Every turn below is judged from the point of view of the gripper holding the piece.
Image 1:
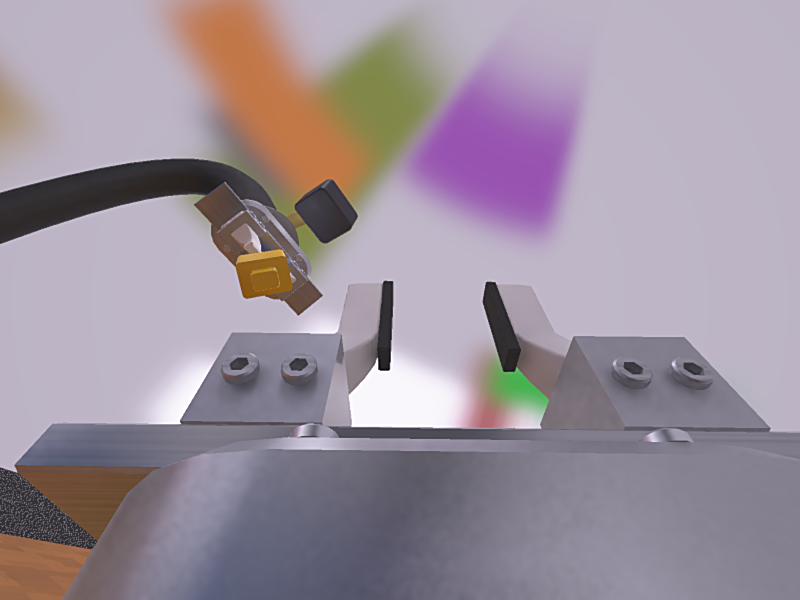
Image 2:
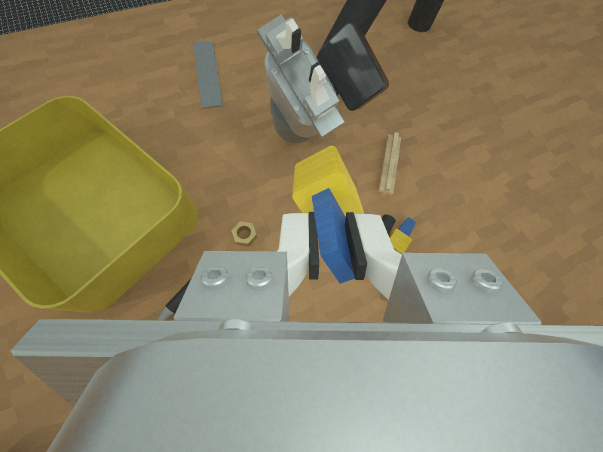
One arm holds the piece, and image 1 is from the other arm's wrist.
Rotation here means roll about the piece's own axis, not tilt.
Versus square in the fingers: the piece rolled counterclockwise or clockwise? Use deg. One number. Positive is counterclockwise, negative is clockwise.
30

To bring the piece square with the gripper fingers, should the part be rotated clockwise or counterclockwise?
clockwise
